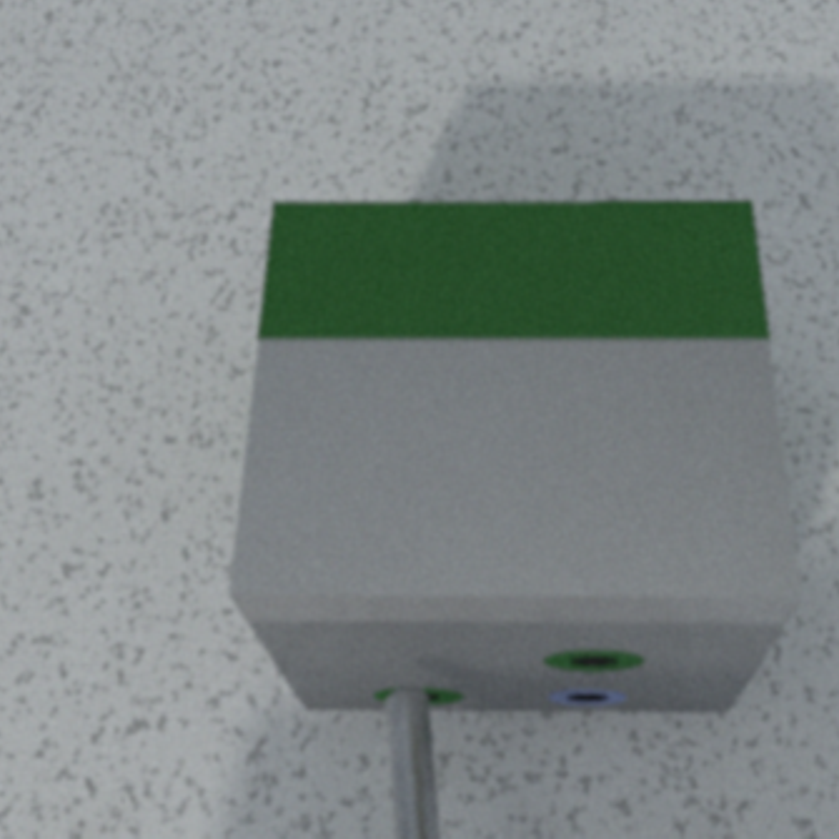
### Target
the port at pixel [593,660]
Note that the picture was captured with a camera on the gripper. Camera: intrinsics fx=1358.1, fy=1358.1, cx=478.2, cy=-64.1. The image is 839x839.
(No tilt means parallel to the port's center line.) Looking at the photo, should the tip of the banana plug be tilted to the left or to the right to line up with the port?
To the right.

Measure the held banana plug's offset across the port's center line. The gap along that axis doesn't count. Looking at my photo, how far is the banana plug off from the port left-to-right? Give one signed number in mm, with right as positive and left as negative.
-18.1 mm

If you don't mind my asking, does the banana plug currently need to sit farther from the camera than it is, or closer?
farther

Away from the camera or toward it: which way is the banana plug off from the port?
toward

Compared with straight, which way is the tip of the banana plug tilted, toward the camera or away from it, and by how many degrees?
Away from the camera, 8°

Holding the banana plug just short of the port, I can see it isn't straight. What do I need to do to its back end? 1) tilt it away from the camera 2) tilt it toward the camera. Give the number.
1
